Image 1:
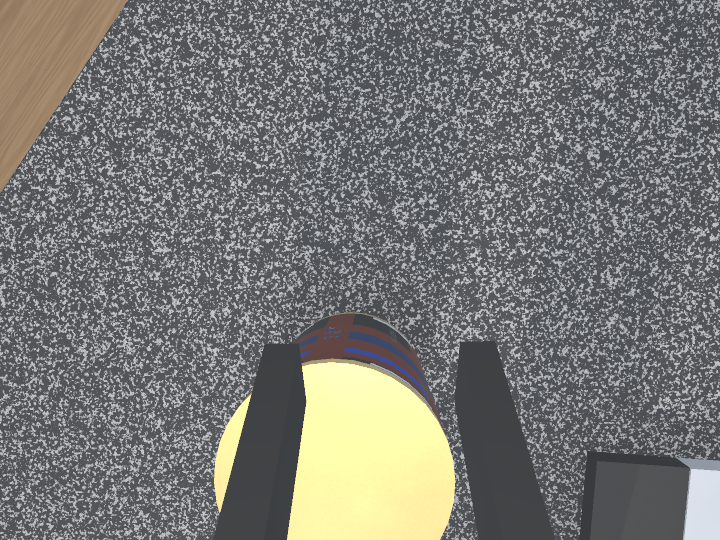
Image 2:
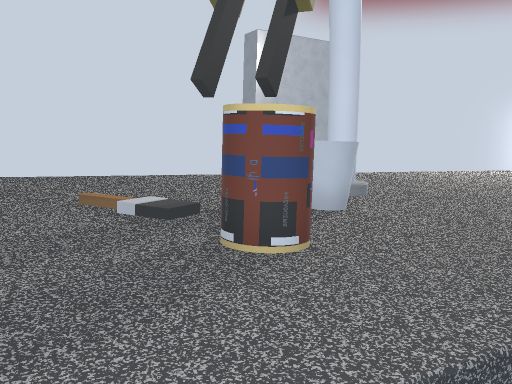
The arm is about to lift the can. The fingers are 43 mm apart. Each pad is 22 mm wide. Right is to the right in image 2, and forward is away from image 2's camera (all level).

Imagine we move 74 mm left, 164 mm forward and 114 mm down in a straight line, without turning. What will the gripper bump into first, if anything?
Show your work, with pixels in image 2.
Path of the gripper's tip: [233, 88] to [172, 205]
Height above the table: 121 mm to 7 mm
After 10 mm, a finger hits the can at [259, 105].
Answer: The can
